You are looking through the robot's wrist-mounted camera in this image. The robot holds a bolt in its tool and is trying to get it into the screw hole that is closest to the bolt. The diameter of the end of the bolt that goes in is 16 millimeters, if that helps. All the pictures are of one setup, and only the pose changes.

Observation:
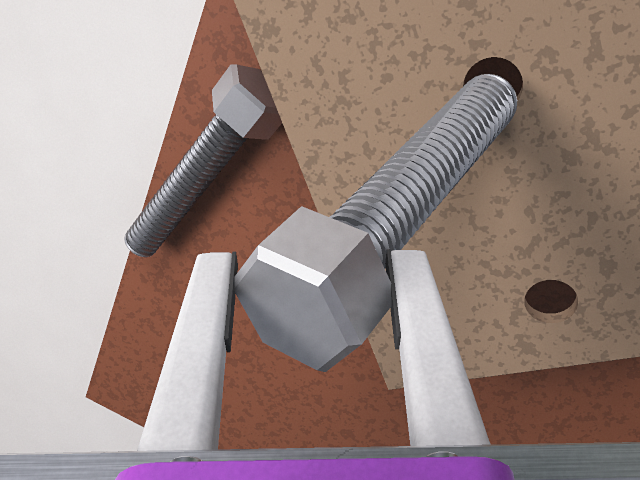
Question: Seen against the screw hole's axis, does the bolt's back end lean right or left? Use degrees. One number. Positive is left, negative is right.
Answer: 18
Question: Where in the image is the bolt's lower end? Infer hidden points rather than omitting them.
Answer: (490, 99)
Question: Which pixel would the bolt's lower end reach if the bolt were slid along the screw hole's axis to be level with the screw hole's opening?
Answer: (491, 95)
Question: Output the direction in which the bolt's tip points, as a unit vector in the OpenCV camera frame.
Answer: [0.54, -0.54, 0.65]

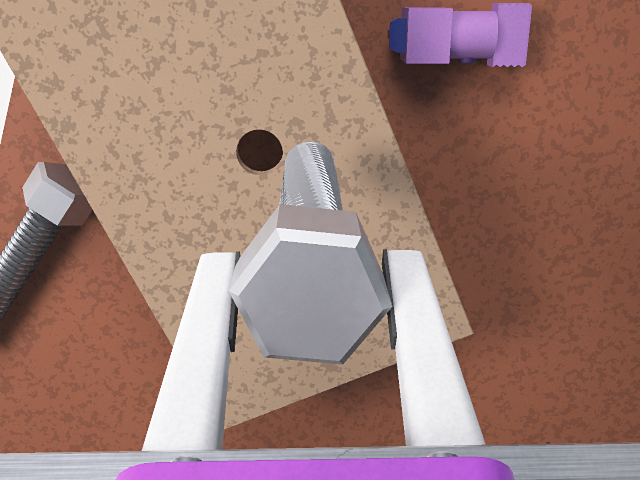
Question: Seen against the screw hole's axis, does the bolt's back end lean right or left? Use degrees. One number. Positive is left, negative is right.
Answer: 0
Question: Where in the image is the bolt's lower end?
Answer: (309, 165)
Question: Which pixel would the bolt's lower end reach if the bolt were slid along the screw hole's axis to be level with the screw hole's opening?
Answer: (309, 146)
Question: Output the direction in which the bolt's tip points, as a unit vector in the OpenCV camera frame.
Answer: [-0.02, -0.35, 0.94]

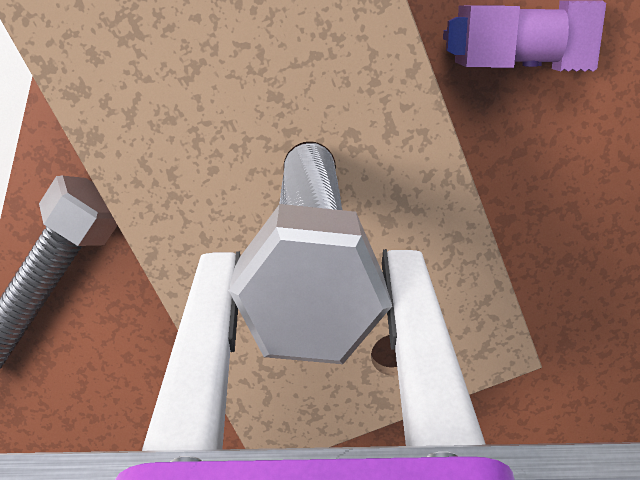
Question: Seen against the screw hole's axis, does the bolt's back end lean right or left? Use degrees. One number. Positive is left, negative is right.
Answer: 0
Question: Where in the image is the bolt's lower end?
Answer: (309, 167)
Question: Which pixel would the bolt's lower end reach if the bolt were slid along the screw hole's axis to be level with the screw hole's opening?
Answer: (309, 167)
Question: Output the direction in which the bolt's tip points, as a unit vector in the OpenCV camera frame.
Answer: [-0.02, -0.34, 0.94]

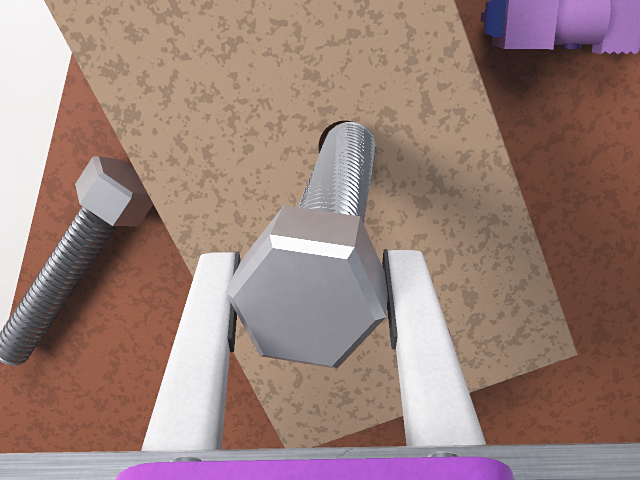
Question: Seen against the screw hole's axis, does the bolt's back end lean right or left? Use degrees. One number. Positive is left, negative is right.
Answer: 6
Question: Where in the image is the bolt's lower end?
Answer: (350, 146)
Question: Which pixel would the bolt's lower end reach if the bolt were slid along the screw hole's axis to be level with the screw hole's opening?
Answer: (350, 144)
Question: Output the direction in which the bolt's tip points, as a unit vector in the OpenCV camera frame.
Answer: [0.12, -0.41, 0.90]
